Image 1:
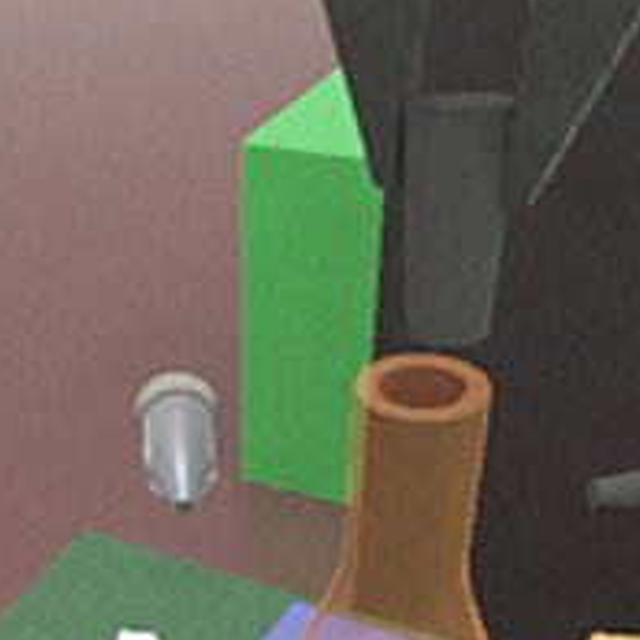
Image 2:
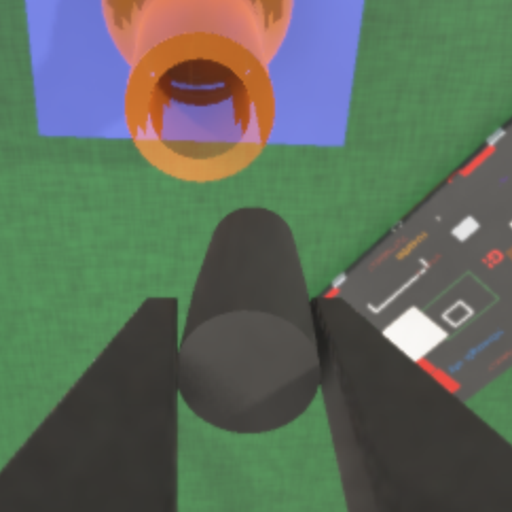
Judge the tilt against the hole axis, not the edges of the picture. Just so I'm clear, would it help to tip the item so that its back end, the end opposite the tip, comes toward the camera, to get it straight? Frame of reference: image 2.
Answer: No

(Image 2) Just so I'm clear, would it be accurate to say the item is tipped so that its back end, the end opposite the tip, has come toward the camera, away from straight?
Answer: Yes

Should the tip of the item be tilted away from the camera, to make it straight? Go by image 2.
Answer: No

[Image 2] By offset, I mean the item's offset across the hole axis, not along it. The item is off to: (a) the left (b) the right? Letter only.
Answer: b

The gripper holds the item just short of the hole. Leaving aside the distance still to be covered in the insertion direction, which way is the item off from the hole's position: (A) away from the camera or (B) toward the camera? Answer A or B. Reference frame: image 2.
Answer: A

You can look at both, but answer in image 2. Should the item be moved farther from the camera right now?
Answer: No

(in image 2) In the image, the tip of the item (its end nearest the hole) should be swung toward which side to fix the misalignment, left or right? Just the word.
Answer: left

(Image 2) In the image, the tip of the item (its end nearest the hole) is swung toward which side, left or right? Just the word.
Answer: right

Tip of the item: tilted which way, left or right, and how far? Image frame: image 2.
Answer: 4° to the right
